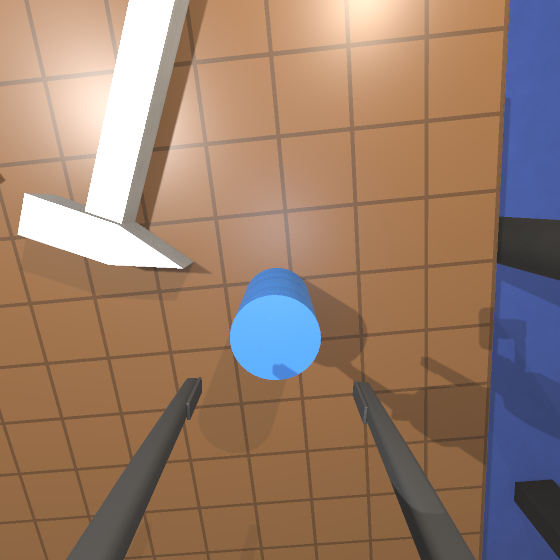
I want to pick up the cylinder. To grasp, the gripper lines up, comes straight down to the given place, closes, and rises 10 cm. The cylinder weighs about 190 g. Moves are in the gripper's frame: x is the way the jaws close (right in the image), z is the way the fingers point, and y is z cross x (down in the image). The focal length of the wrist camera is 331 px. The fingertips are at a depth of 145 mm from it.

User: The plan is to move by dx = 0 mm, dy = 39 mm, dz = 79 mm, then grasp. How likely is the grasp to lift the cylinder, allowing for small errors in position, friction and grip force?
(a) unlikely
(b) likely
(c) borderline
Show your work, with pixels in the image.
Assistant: Open fingertips: (230, 375) and (324, 377)
Their height above the table: 68 mm
Way in: clear.
Between the pads: nothing. They close 4 mm to the side of it.
Answer: a

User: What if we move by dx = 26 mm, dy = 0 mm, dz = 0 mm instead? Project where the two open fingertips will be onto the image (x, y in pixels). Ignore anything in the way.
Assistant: (261, 384) and (412, 387)

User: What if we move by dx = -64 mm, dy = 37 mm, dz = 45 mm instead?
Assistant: (114, 397) and (225, 399)

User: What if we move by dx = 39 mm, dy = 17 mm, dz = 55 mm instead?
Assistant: (287, 363) and (395, 366)

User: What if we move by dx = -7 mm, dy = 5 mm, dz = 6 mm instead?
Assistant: (190, 387) and (334, 390)
